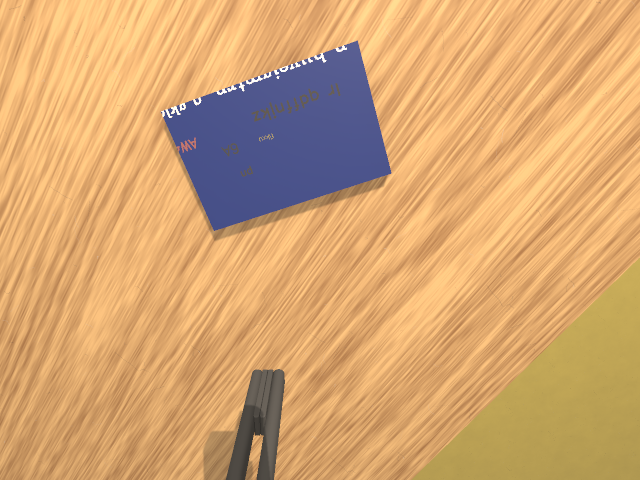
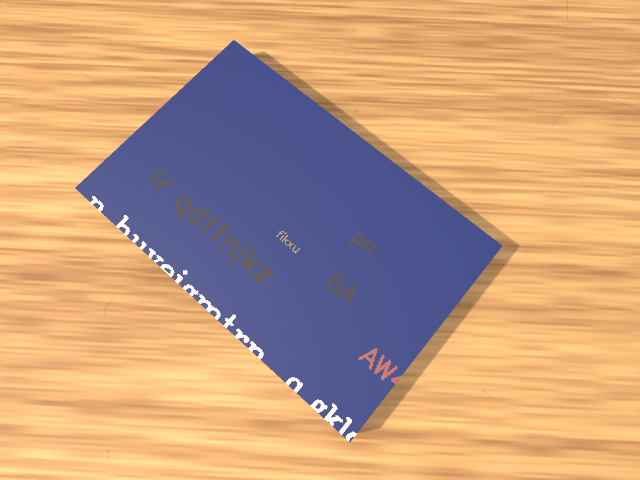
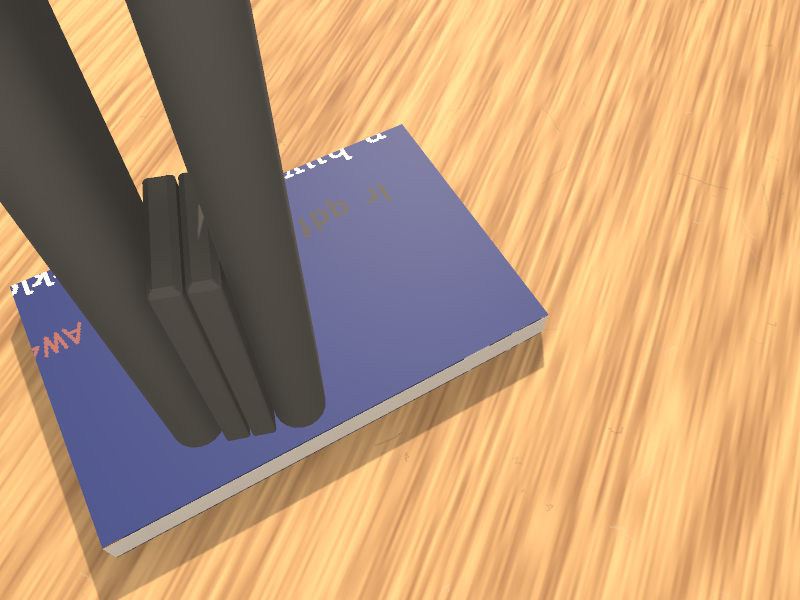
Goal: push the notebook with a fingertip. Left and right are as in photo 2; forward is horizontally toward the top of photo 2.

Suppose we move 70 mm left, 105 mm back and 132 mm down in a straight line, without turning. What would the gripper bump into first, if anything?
Nothing
